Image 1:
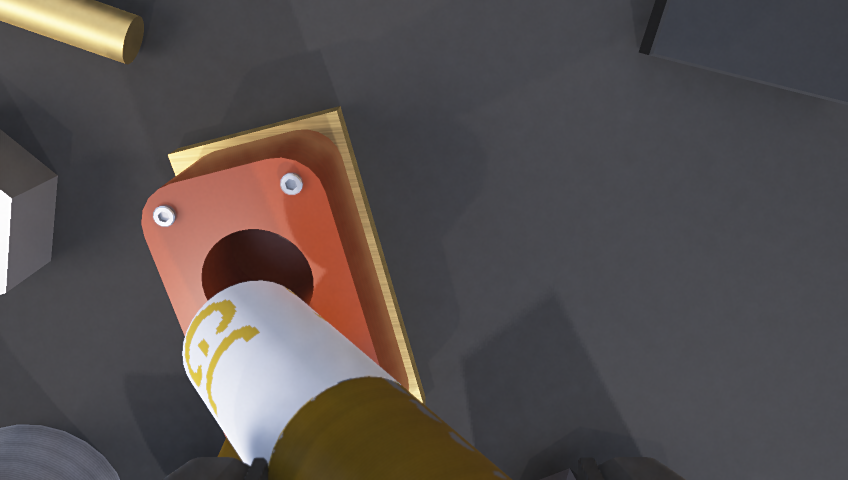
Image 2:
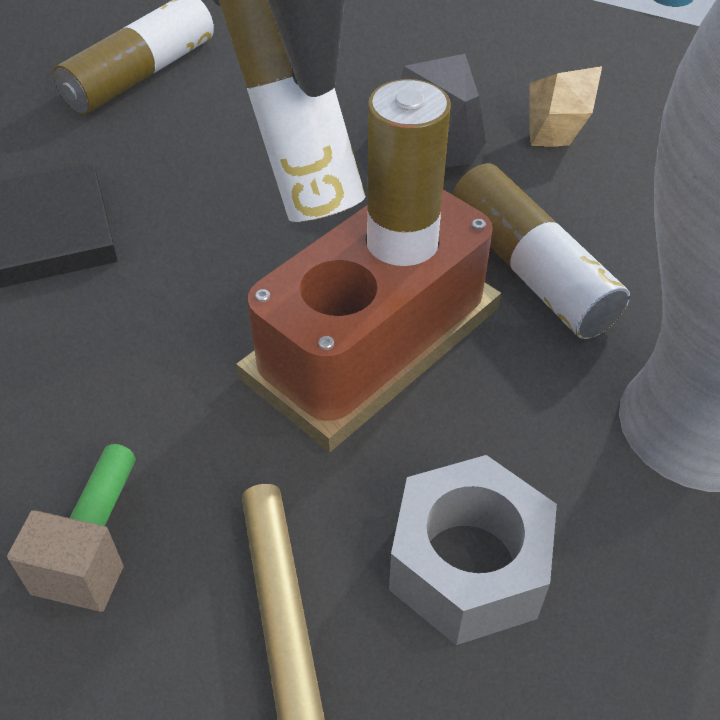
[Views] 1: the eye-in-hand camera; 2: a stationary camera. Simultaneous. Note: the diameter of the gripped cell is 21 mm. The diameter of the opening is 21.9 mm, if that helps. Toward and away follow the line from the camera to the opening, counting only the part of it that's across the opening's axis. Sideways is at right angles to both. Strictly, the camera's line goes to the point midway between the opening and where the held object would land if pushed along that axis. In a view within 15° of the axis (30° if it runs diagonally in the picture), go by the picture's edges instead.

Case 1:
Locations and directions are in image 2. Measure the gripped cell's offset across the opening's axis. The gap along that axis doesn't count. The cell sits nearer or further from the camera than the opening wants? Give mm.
Further, 3.5 mm.
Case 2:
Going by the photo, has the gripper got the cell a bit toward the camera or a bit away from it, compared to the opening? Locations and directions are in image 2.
A bit away from the camera, 3.5 mm.
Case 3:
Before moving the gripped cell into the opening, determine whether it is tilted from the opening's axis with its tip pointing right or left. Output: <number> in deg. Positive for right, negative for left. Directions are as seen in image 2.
15.0
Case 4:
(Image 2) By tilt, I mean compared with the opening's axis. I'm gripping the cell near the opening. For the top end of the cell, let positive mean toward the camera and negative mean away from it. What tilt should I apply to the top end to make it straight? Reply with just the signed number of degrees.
29.9
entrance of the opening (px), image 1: (257, 282)
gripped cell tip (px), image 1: (248, 341)
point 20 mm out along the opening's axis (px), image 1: (231, 327)
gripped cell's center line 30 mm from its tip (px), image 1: (331, 435)
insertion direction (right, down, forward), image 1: [0.00, -0.33, 0.95]
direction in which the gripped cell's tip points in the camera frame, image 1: [-0.55, -0.29, 0.79]
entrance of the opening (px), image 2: (338, 287)
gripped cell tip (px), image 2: (327, 208)
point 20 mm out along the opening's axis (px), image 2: (337, 234)
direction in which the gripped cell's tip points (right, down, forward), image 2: [0.28, 0.90, 0.35]
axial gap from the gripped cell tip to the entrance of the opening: 25.9 mm
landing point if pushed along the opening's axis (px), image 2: (329, 278)
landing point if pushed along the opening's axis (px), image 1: (279, 280)
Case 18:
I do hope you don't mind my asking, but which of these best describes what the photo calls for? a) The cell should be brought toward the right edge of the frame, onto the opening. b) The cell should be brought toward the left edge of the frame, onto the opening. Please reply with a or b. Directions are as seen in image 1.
b
